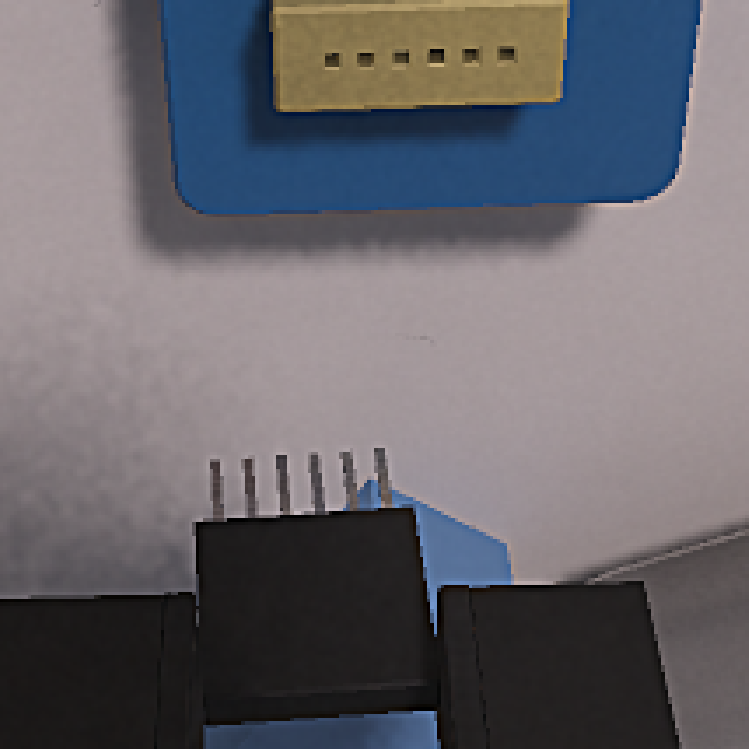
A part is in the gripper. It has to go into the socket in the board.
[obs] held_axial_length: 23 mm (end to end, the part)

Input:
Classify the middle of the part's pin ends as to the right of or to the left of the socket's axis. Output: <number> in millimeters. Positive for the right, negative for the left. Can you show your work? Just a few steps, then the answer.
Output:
Tip at (297, 457), socket at (419, 58)
Gap along the axis ≈ 13.7 mm
Pushed straight in, it lands at (295, 348)
Its miss has a component of 141.4 px to the left
Scale that way ≈ 12.86 px/mm
Offset = 141.4 / 12.86 = 11.0 mm
Final answer: -11.0
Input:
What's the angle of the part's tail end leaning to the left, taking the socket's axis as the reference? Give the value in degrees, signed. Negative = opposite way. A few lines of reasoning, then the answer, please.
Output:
Tip at (297, 457)
20 mm back along its center line: (319, 666)
If it were straight, that would be at (301, 649)
The difference has a component of 15.9 px to the right
At about 14.47 px/mm, that's 15.9 / 14.47 = 1.1 mm
Its tail end leans asin(1.1 / 20) = 3° that way, so its tip points to the left
Final answer: -3
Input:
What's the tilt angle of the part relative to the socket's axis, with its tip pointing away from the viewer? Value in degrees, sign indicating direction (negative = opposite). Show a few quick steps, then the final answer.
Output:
If it were straight, the part would be seen about 41° from end-on
It's seen about 47° from end-on
Its tail end leans 47 - 41 = 6° away from the viewer, so its tip points toward the viewer
Final answer: -6
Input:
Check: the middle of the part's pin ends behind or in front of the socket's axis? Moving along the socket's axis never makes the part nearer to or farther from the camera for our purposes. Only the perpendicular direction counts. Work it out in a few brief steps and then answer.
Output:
Tip at (297, 457), socket at (419, 58)
Gap along the axis ≈ 13.7 mm
Pushed straight in, it lands at (295, 348)
Its miss has a component of 279.0 px away from the viewer
Scale that way ≈ 10.83 px/mm
Offset = 279.0 / 10.83 = 25.8 mm
Final answer: behind
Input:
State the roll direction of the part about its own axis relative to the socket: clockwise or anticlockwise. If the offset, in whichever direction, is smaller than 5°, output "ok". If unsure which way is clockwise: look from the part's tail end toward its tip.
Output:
ok
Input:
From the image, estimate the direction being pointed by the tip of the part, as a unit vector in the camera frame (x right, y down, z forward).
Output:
[-0.06, -0.74, 0.68]
